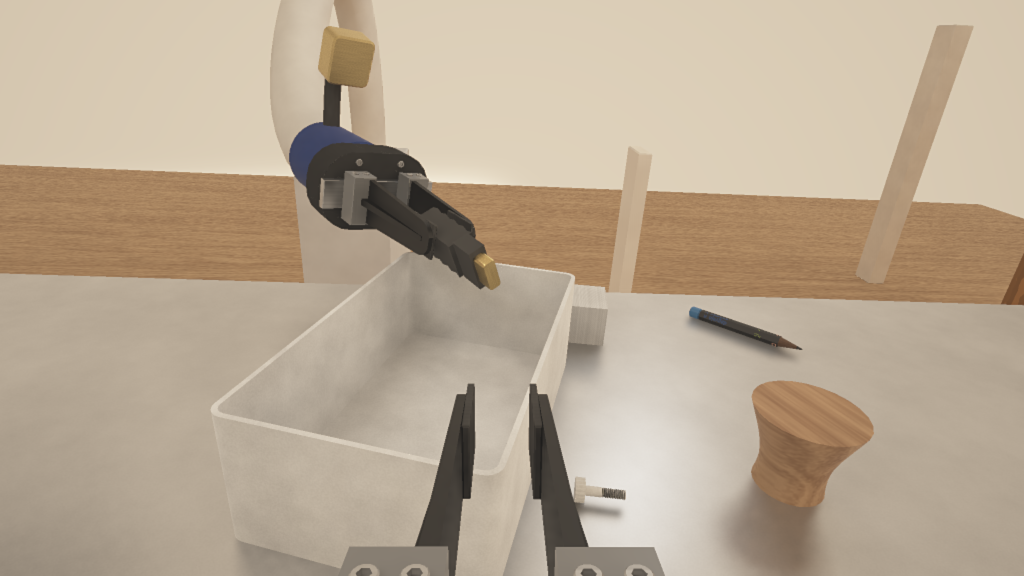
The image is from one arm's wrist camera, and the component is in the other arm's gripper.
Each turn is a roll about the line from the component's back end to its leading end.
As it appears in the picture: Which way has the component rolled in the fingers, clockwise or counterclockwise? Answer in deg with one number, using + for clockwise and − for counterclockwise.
-31

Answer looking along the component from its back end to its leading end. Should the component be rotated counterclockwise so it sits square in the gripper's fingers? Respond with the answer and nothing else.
yes
